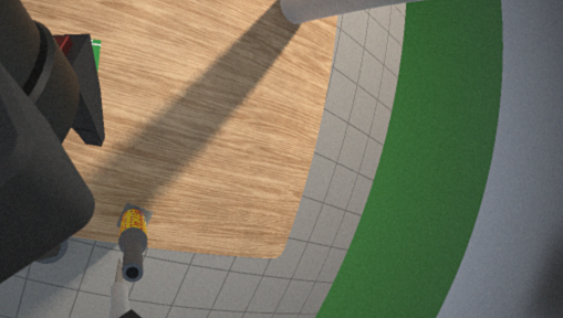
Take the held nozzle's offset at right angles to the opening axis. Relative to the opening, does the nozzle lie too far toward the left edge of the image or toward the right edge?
It lies too far toward the left edge.
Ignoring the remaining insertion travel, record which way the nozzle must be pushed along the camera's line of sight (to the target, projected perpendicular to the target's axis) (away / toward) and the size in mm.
Away, 8.3 mm
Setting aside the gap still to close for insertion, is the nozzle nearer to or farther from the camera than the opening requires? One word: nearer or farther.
nearer
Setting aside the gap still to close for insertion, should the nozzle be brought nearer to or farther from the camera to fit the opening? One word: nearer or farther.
farther
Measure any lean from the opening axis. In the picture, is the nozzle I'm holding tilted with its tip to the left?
Yes
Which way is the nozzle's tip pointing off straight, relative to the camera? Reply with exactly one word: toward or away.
away
